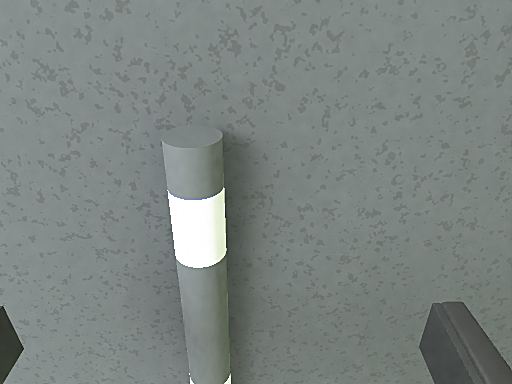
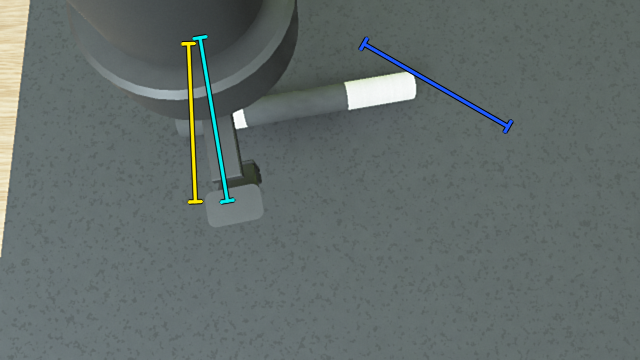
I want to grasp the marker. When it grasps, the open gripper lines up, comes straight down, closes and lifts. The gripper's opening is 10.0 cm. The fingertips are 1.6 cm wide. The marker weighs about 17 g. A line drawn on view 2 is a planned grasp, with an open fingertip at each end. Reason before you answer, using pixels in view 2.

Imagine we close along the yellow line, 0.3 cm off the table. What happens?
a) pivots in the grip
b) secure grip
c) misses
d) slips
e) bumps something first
Open fingertips: [188, 43] and [195, 201]
Way in: clear.
The fingers overlap it by 1.3 cm from their tips.
Width at the pads: 1.6 cm
Once gripped, the pads press on it head-on.
Weight: about 17 g
Center of mass: [297, 104], 6.6 cm horizontally from the middle of where it's gripped
The pads can hold that.
Answer: b
